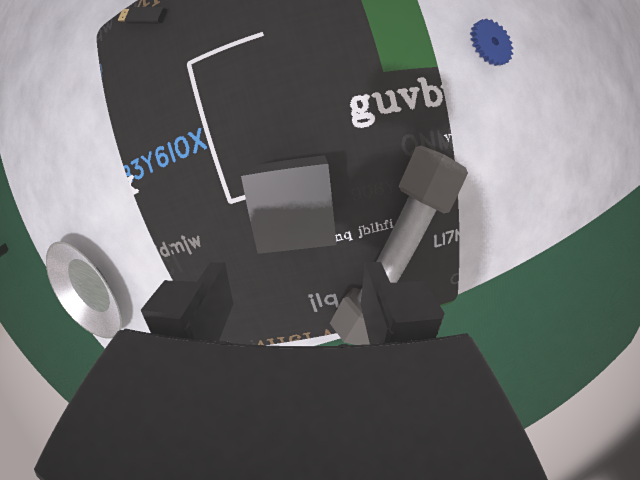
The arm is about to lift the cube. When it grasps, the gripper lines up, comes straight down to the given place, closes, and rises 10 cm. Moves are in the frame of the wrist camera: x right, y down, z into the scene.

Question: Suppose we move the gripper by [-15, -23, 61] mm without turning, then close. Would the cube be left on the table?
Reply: Yes
